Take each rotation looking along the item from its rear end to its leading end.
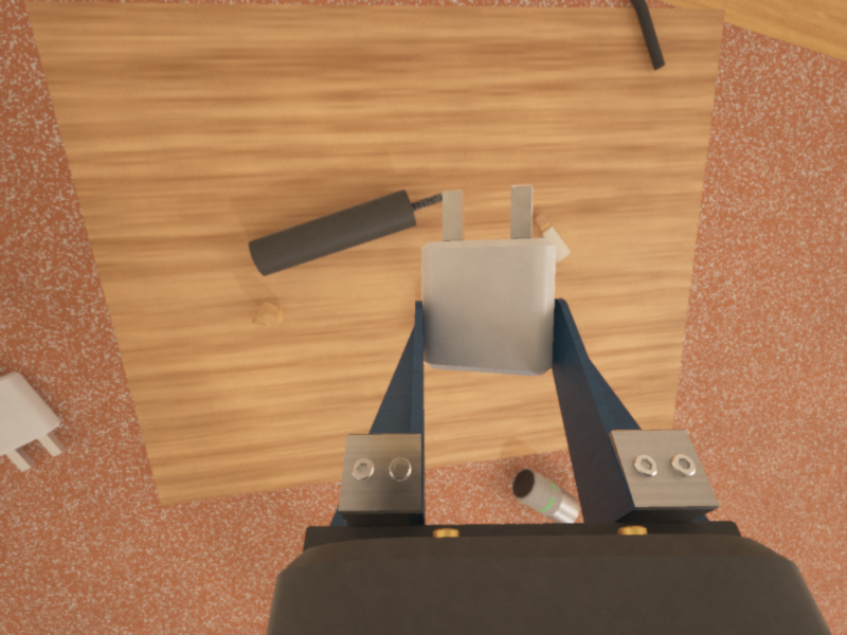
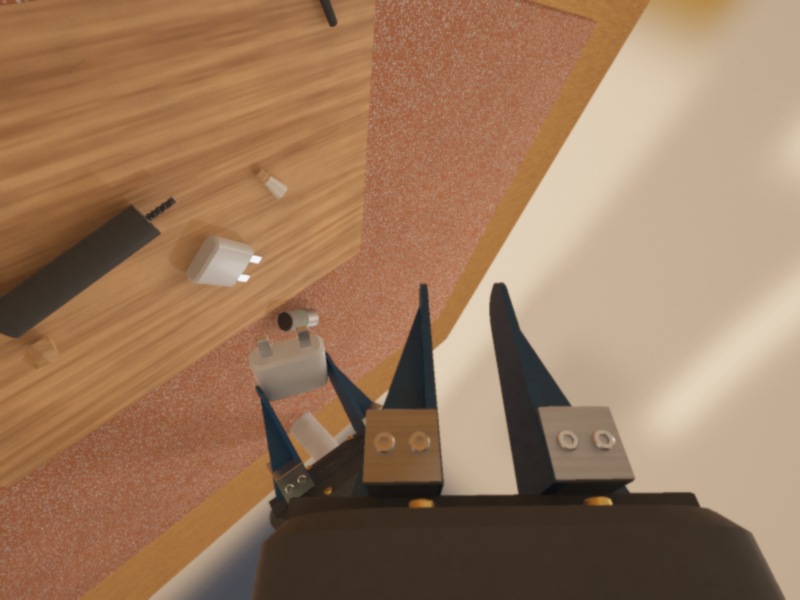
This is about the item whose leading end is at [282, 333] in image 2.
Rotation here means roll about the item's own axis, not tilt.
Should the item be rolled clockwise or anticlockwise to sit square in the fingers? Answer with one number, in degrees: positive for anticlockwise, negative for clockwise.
-18.1
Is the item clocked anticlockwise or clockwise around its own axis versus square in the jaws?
anticlockwise
